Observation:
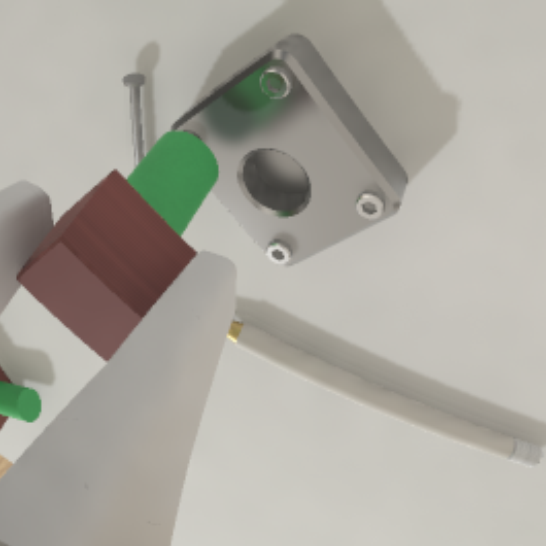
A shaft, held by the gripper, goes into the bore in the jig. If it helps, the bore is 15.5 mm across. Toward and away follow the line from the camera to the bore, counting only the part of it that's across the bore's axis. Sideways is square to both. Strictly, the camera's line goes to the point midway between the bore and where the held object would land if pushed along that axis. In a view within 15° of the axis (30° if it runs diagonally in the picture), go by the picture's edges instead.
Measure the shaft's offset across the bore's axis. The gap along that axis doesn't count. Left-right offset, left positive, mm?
17.2 mm
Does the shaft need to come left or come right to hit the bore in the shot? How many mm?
Right, 17.2 mm
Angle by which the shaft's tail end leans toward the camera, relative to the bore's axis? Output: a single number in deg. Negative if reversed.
-5.3
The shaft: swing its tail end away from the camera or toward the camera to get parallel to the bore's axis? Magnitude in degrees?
5.3° toward
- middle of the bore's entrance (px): (273, 183)
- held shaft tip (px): (187, 161)
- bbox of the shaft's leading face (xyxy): [157, 130, 218, 190]
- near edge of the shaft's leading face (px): (201, 140)
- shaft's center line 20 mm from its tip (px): (139, 227)
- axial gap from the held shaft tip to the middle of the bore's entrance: 10.3 mm
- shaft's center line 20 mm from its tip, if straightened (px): (138, 218)
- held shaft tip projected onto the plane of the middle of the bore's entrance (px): (208, 137)
